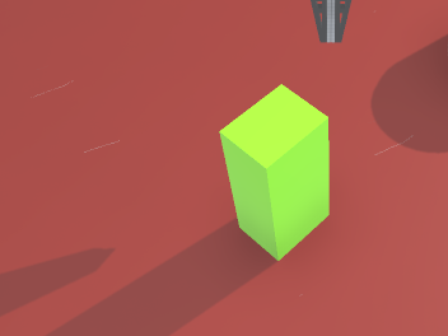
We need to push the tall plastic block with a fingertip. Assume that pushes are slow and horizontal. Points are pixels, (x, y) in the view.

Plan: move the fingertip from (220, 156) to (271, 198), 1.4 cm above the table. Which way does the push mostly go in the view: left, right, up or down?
right

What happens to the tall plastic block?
It slides along with almost no turn.
